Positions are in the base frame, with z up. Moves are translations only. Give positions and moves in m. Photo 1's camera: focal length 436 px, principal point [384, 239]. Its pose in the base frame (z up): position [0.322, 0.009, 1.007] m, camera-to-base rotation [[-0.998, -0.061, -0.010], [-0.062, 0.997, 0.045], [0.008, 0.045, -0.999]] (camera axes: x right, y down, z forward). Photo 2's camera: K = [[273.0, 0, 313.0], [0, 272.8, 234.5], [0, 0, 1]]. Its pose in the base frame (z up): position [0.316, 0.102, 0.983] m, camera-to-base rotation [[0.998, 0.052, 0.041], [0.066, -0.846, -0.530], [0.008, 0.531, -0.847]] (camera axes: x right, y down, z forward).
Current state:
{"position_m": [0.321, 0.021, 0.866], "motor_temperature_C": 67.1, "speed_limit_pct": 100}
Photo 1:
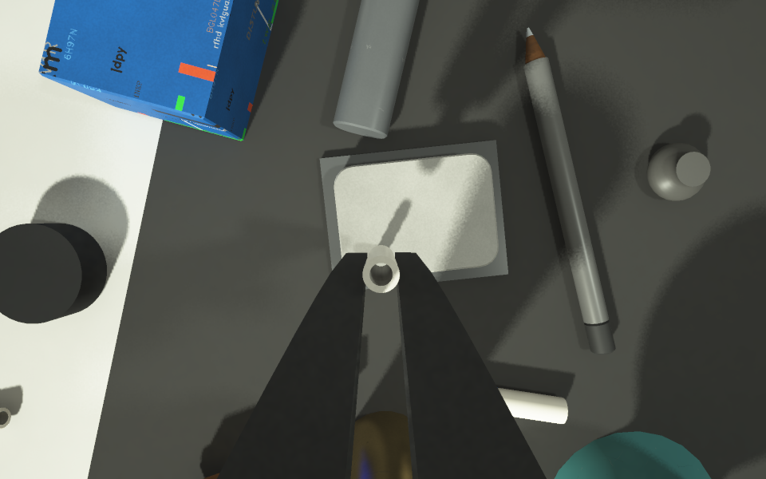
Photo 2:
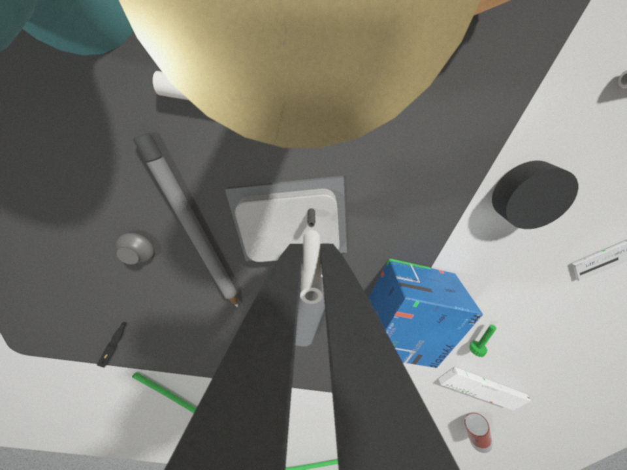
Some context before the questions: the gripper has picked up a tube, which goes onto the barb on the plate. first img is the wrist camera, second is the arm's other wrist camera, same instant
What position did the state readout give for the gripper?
[0.321, 0.021, 0.866]
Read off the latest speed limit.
100%
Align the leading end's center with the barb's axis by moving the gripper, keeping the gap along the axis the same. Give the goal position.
[0.321, 0.021, 0.866]
